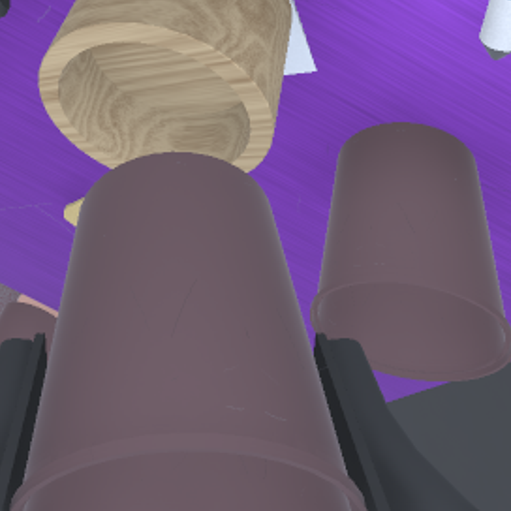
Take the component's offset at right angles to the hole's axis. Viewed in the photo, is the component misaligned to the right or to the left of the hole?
Right
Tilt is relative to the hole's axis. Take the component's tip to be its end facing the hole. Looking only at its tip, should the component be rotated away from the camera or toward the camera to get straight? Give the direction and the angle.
Toward the camera, 17°
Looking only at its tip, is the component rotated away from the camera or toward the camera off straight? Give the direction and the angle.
Away from the camera, 17°
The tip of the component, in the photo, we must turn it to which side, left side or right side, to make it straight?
right
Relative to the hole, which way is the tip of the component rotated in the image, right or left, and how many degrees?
Left, 12 degrees
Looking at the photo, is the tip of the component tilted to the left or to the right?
To the left.
